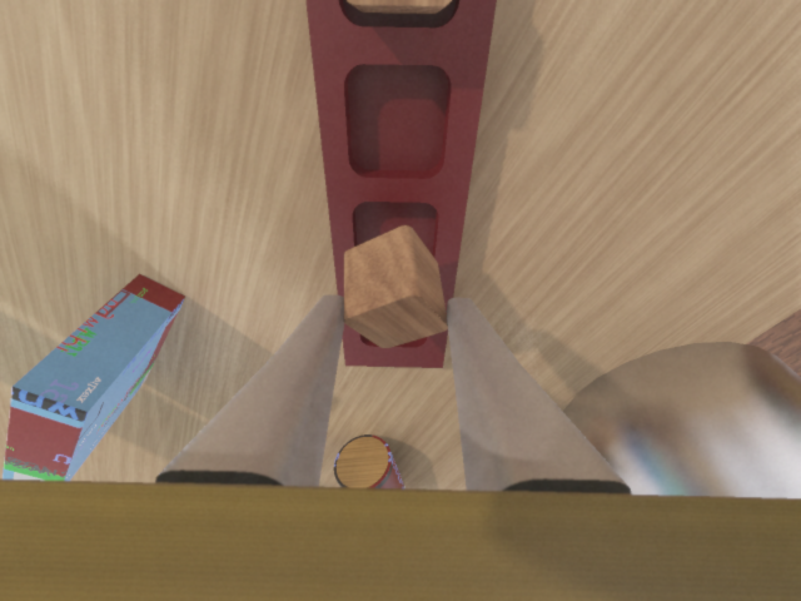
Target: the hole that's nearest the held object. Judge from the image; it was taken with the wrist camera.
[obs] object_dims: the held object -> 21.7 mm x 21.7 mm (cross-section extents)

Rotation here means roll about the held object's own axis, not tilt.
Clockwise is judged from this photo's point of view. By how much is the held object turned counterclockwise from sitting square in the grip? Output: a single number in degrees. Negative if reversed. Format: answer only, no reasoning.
29
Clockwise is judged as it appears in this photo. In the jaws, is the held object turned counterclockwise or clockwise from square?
counterclockwise
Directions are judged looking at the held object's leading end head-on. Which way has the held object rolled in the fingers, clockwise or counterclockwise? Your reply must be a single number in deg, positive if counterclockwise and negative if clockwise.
-29
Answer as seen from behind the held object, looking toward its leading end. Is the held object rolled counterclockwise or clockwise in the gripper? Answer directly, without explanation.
counterclockwise
